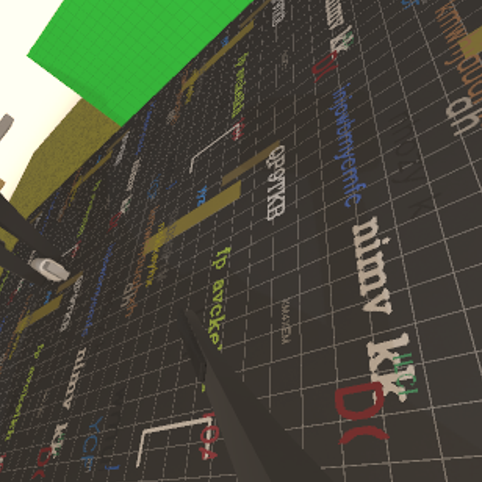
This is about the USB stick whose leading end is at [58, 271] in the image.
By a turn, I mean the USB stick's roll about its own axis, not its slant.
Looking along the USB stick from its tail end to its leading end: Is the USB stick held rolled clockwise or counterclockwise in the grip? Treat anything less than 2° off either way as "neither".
clockwise
